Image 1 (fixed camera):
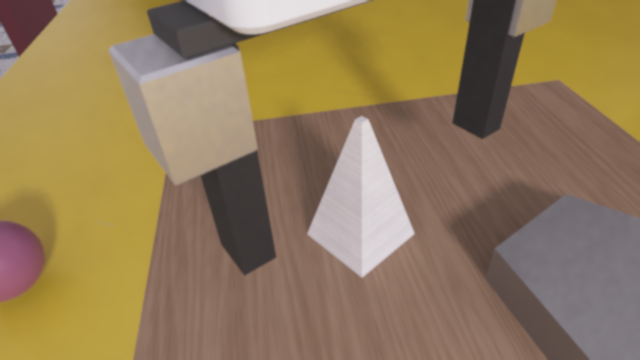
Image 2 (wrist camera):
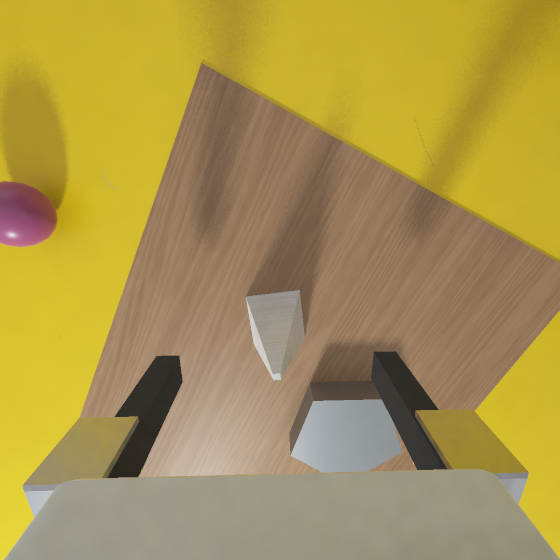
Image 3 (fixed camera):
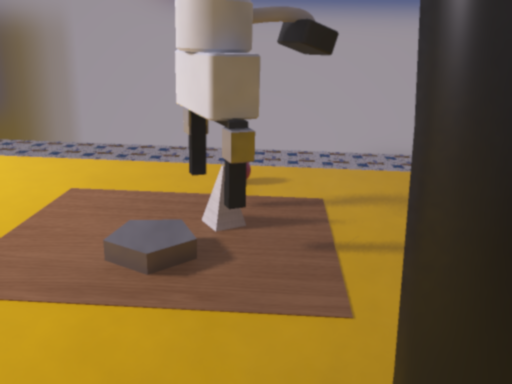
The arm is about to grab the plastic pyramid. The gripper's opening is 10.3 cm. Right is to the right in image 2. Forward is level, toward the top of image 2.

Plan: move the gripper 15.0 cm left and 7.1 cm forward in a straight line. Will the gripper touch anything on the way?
Yes
